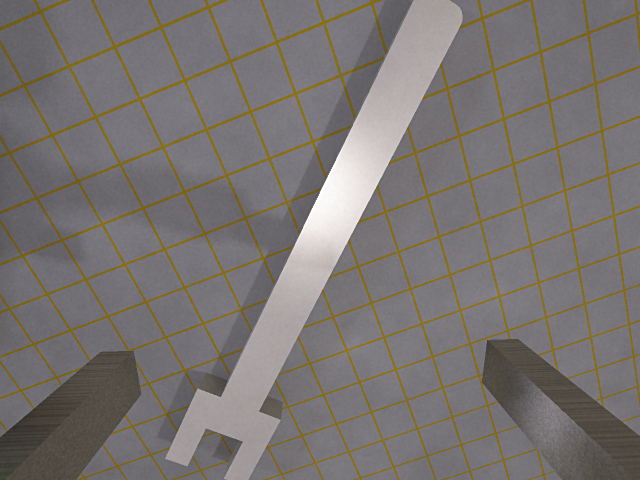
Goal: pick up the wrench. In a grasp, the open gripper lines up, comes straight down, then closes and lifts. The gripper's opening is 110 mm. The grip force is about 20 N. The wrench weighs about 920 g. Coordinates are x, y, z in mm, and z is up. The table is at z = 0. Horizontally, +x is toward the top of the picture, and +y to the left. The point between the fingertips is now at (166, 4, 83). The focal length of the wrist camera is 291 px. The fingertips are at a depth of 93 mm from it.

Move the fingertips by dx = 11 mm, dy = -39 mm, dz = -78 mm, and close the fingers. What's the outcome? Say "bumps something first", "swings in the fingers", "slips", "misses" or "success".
bumps something first

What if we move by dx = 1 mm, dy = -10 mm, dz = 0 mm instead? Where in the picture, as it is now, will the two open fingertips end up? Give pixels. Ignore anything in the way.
(171, 366) and (513, 355)
